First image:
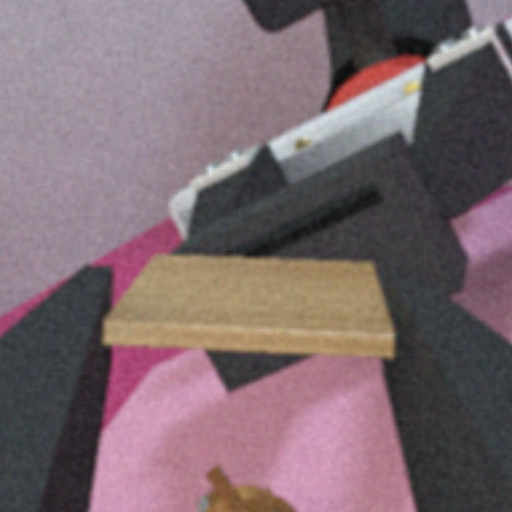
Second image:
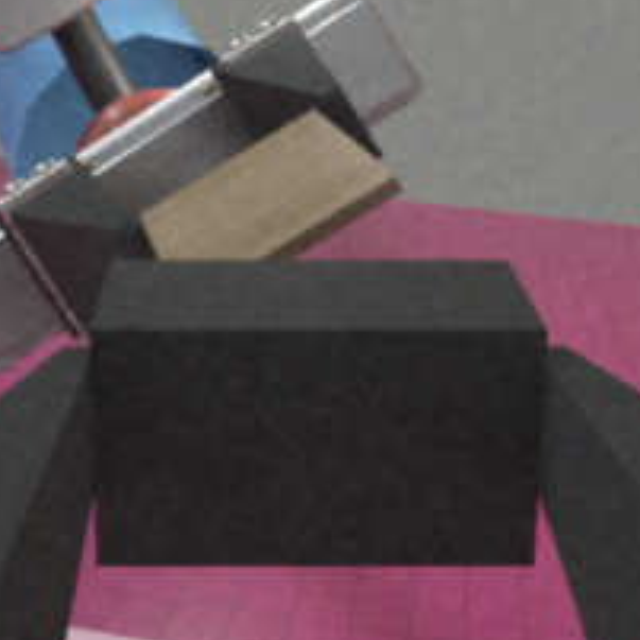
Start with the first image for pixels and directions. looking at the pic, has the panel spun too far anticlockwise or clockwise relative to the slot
clockwise
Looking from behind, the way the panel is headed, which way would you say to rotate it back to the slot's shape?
Counterclockwise.
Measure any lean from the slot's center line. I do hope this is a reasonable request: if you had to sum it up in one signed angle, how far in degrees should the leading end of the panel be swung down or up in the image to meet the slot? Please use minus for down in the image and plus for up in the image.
+5°
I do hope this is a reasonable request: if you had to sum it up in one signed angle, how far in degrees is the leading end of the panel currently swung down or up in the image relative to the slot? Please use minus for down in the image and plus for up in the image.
-5°
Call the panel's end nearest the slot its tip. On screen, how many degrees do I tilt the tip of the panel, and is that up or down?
5°, up
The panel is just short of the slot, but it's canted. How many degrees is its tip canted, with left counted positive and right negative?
+11°
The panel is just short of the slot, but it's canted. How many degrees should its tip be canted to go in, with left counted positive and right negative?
-11°
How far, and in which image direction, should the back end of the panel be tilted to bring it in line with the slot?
11° to the left
